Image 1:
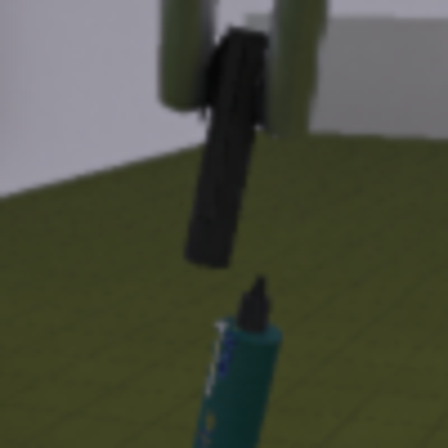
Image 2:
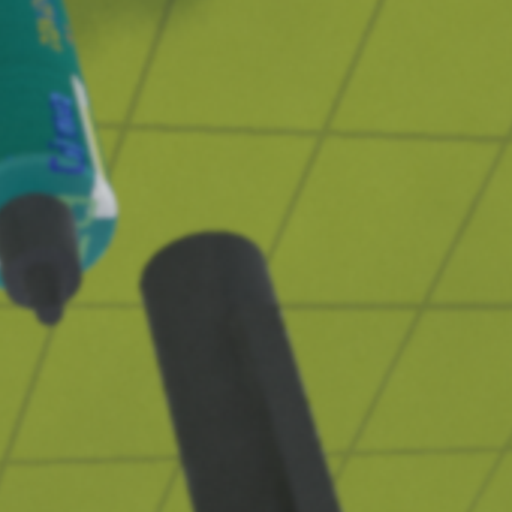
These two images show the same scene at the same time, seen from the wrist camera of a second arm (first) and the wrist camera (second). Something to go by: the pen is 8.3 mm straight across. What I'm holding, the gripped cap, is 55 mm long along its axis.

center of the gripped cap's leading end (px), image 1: (206, 263)
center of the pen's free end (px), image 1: (261, 276)
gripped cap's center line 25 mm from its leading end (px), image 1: (226, 159)
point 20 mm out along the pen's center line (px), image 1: (278, 197)
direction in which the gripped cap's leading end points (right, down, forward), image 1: [-0.22, 0.95, 0.23]
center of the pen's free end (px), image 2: (50, 315)
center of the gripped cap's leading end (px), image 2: (201, 274)
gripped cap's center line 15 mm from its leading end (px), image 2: (236, 400)
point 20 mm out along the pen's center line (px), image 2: (80, 466)
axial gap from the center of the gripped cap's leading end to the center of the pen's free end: 2 mm
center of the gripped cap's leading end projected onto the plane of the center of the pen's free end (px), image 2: (198, 263)
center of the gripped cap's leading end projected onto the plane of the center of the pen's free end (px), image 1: (204, 269)
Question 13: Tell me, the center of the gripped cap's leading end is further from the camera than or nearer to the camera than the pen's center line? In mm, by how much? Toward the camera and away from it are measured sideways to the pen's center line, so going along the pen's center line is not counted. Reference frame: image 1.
nearer, 3 mm
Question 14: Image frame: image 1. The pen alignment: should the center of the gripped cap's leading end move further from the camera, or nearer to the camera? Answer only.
further
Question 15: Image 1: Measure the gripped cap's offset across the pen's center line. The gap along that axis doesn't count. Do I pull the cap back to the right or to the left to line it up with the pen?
right
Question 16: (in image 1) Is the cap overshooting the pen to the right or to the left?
left
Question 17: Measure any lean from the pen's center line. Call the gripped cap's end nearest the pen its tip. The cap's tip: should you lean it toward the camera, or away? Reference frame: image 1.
away
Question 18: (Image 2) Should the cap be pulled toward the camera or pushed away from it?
pushed
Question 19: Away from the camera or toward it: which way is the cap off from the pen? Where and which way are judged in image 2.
toward
